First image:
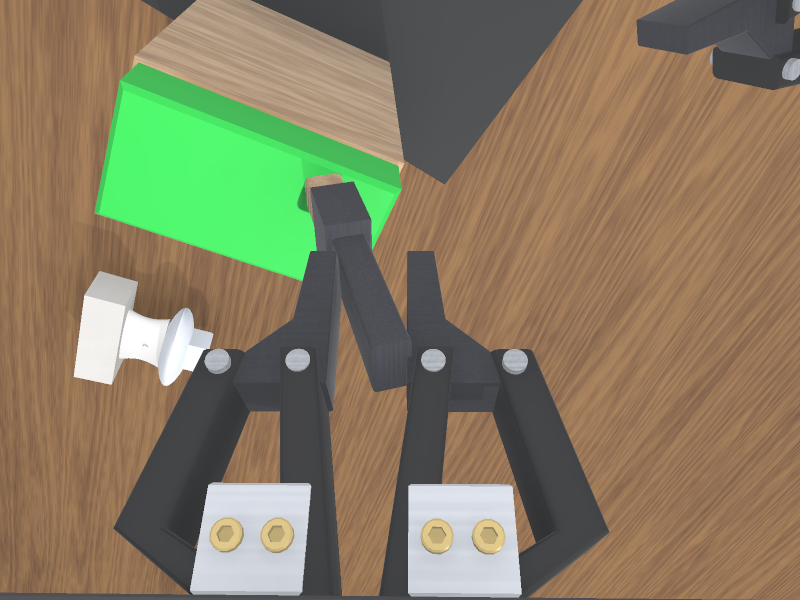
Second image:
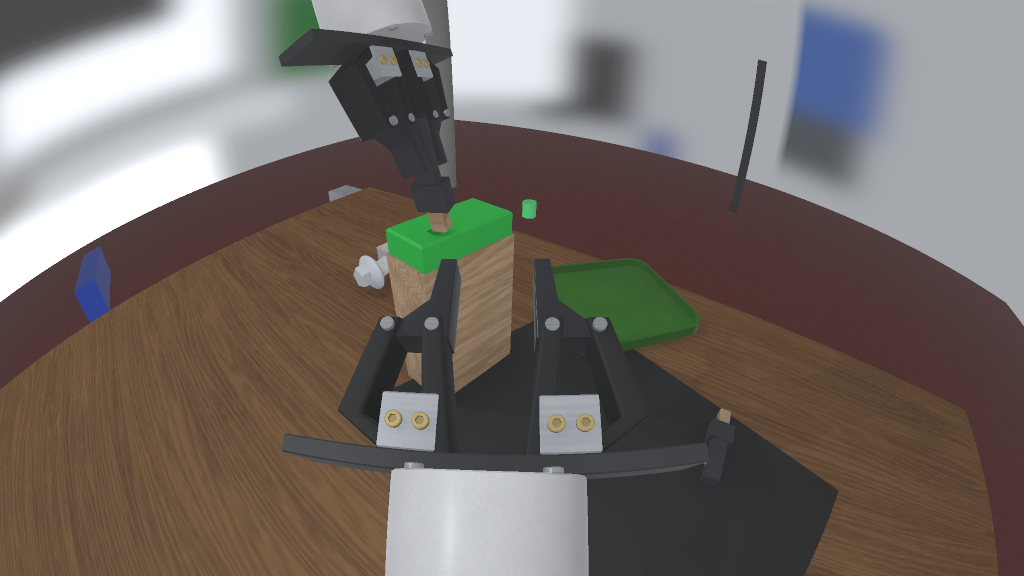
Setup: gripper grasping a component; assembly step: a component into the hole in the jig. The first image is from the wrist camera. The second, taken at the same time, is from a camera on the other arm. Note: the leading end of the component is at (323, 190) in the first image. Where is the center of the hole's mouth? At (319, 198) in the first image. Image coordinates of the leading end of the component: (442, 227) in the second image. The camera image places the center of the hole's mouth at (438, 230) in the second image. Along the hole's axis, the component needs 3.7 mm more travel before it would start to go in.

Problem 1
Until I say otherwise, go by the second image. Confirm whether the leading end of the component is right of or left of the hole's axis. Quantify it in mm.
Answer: 2.6 mm right

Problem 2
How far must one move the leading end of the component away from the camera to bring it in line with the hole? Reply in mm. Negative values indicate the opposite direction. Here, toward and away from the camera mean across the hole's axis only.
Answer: 3.4

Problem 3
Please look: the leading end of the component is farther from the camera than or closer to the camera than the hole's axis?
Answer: closer

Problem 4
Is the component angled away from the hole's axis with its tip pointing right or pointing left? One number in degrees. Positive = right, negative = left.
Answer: 11

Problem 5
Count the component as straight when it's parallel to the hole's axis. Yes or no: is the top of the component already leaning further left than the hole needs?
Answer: yes

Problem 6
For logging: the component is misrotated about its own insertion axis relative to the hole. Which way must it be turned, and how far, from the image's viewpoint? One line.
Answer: clockwise 25 degrees

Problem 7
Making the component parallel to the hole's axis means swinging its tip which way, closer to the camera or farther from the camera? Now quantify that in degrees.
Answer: 9° closer

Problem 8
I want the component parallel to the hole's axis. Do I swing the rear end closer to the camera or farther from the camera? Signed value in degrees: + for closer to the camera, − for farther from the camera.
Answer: -9

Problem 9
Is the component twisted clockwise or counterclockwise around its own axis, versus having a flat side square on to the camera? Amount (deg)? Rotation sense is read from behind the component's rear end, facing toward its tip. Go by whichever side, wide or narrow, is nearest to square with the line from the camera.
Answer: Can't tell exactly from this view: probably between 38° clockwise and 10° clockwise. I'd look again from closer, or from another side.
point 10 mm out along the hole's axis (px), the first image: (317, 215)
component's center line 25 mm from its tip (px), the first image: (343, 242)
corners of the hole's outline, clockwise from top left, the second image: (425, 231), (439, 225), (450, 230), (436, 236)
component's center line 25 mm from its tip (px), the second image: (432, 191)
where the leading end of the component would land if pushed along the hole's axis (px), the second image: (442, 232)
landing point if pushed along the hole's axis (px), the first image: (324, 185)

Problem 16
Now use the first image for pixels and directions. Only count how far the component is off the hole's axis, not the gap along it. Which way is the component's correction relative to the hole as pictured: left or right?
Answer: Left

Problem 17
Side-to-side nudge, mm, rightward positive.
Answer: -1.0 mm
